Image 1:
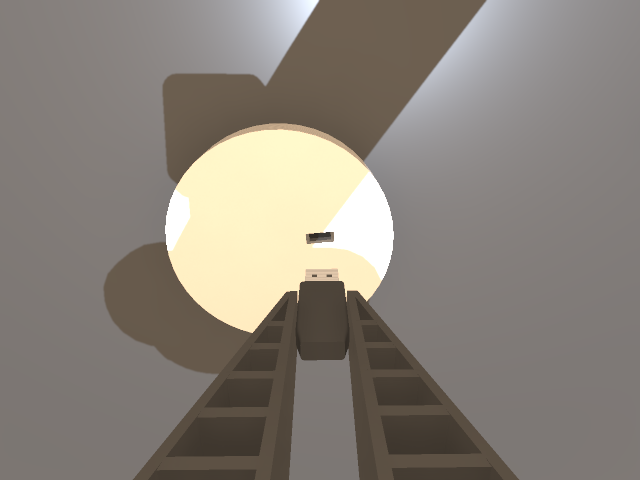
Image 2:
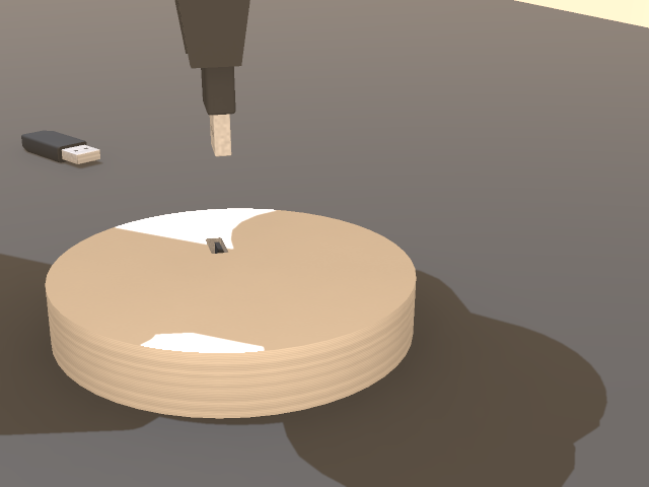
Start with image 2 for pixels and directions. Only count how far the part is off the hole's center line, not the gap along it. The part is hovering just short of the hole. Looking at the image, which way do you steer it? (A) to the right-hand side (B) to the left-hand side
B
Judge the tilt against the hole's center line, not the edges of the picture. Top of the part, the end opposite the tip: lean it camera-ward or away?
Away
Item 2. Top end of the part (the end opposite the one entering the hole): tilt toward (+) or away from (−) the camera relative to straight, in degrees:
2.3°
